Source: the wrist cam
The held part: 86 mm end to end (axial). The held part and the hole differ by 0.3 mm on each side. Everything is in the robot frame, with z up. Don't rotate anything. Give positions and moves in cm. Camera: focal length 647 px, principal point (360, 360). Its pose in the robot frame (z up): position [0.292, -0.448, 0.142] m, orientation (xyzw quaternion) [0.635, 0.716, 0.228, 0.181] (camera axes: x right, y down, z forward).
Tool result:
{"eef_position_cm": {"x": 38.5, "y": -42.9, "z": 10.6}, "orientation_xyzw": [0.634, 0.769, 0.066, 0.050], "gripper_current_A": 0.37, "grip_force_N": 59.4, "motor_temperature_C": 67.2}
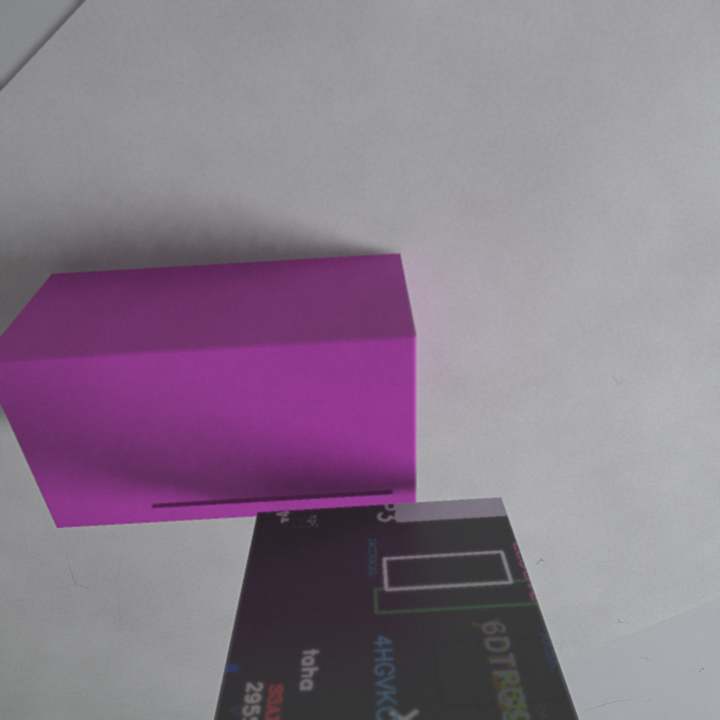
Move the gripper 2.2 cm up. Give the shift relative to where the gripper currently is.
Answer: {"x": 0.0, "y": 0.0, "z": 2.2}
